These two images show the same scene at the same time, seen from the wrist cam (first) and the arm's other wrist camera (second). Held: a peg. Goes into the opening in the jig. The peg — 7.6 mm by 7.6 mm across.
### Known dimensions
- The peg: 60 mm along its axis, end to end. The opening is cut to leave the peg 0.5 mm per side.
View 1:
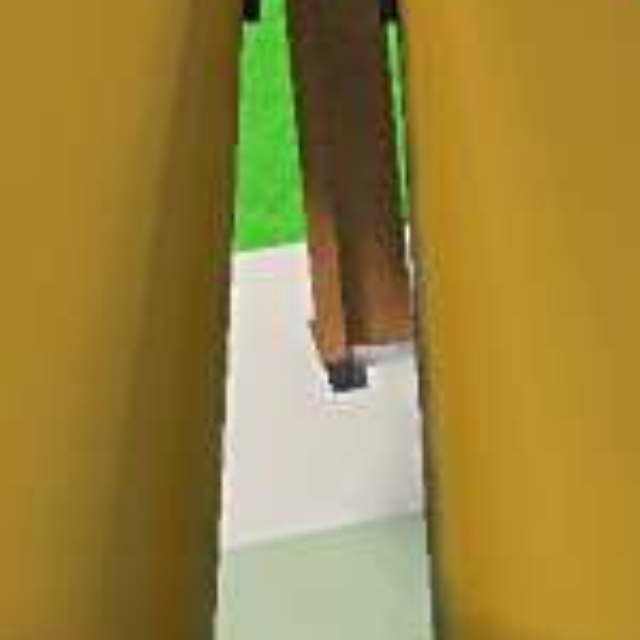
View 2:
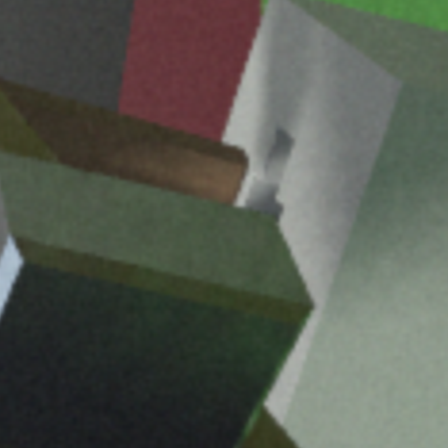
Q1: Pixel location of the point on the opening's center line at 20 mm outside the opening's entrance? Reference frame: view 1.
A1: (370, 145)

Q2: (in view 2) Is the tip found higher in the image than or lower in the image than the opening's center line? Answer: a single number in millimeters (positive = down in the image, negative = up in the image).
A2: 2.1

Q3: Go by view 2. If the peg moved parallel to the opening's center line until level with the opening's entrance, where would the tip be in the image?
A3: (277, 205)

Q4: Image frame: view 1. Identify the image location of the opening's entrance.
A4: (372, 345)

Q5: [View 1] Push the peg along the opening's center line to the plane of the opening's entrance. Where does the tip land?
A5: (367, 374)

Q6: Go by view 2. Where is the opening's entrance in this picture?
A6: (270, 179)

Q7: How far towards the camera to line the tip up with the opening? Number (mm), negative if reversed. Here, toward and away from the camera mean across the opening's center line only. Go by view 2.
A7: -2.6

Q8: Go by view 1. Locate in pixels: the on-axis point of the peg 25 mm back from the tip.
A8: (339, 44)

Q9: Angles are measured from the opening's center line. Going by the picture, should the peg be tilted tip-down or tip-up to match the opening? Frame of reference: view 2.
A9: tip-up

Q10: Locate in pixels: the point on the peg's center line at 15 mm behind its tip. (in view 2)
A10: (64, 144)

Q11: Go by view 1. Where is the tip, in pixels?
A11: (366, 339)

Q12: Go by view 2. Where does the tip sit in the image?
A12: (236, 195)

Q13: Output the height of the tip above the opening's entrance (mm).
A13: 3.6 mm

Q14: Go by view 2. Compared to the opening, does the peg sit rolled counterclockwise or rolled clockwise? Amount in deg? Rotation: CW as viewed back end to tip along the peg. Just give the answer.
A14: Clockwise, 15°

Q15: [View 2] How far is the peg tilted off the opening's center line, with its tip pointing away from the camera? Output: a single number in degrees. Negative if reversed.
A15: -13

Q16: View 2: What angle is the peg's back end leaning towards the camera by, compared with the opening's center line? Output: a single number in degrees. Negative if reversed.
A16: -13

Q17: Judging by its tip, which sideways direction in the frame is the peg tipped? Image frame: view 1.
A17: Right

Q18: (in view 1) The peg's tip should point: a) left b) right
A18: a
